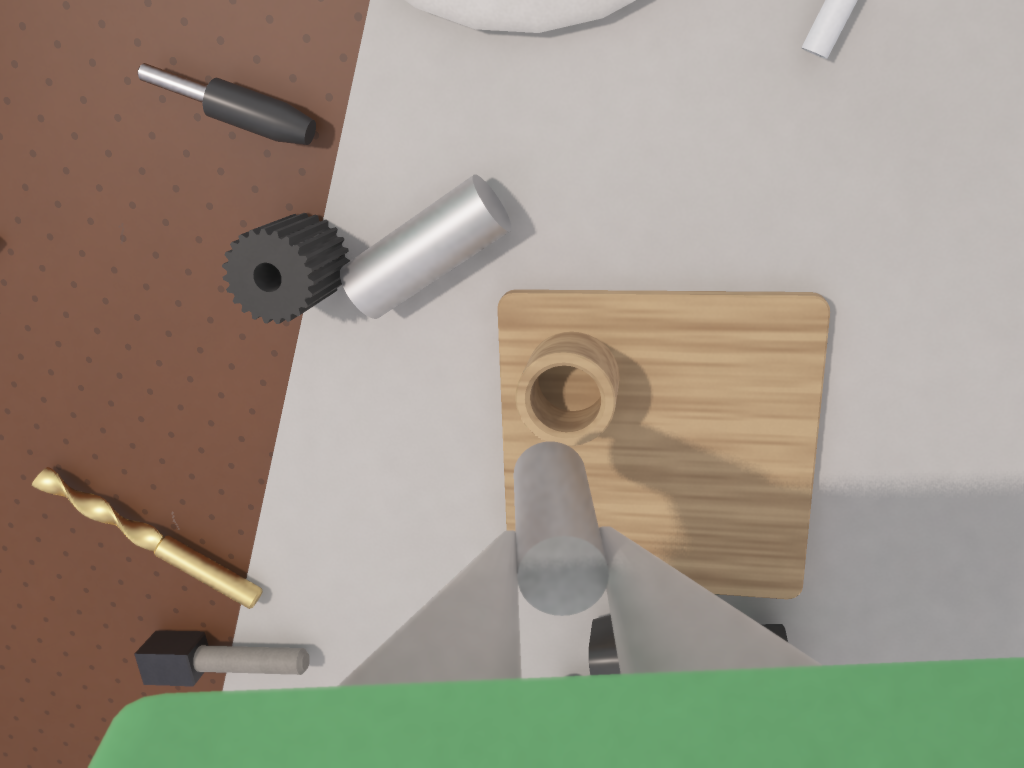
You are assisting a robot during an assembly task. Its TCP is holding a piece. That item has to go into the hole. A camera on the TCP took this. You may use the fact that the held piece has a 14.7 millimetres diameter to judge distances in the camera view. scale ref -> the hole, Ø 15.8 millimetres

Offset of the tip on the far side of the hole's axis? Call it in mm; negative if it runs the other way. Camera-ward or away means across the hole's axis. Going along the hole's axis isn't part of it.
9.0
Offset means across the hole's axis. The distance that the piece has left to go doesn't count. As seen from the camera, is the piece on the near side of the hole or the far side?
far
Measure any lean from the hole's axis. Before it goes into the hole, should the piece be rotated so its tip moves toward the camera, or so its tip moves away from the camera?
It should be rotated so its tip moves toward the camera.
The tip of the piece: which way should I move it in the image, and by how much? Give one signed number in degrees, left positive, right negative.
-10°
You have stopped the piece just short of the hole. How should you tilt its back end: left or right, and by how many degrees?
Left, 10°
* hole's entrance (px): [564, 401]
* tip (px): [549, 474]
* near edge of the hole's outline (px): [574, 368]
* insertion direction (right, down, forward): [0.17, -0.34, 0.92]
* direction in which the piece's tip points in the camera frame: [-0.01, -0.32, 0.95]
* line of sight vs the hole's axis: 22 degrees
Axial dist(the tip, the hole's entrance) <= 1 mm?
no
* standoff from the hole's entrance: 18.3 mm
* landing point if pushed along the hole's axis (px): [560, 438]
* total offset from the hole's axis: 9.1 mm
